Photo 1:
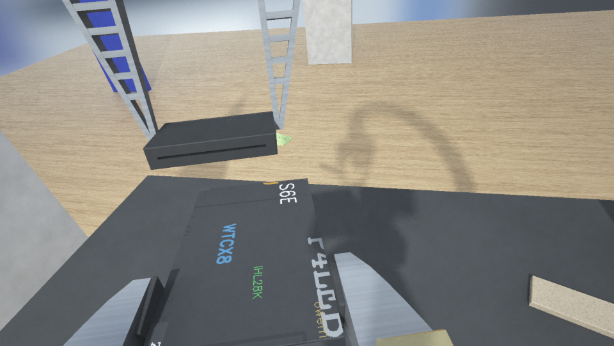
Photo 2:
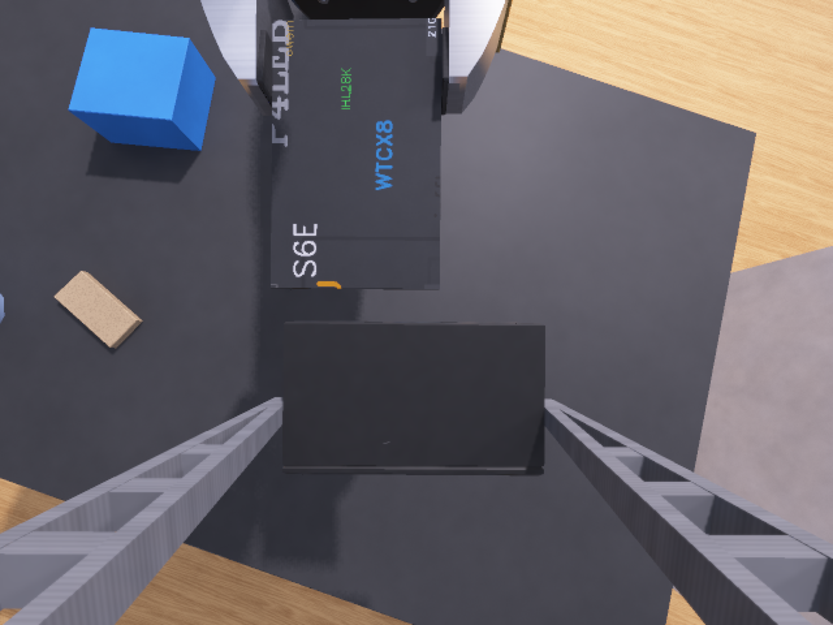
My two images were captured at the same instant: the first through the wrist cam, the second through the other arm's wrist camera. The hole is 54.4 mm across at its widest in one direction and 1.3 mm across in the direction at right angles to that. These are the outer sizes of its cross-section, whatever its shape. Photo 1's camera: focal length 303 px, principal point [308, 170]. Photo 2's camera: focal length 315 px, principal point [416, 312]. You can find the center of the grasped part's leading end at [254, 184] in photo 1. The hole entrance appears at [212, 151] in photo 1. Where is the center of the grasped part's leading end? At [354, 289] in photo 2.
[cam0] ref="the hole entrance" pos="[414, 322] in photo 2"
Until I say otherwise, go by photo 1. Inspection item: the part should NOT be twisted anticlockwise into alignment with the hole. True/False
False
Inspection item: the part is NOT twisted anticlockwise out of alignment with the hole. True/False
True
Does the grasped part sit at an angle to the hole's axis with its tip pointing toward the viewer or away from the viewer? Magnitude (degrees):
0 degrees
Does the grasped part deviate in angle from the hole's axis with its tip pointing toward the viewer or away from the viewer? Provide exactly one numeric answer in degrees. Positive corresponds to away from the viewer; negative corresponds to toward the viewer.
0
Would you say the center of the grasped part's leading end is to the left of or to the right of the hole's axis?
right
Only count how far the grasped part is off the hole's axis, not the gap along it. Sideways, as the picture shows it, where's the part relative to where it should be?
Too far right
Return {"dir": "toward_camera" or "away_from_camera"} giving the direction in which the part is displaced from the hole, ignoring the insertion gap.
{"dir": "away_from_camera"}
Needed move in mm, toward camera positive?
8.1 mm
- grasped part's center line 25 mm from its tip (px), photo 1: [252, 213]
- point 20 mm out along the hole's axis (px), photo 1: [205, 170]
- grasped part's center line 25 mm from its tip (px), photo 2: [355, 210]
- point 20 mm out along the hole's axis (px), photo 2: [415, 247]
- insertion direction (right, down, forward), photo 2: [-0.01, 1.00, 0.00]
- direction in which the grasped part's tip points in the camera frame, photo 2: [-0.01, 1.00, 0.00]
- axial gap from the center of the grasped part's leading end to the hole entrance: 9.9 mm
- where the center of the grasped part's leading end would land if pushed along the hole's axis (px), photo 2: [354, 320]
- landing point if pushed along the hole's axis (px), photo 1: [255, 174]
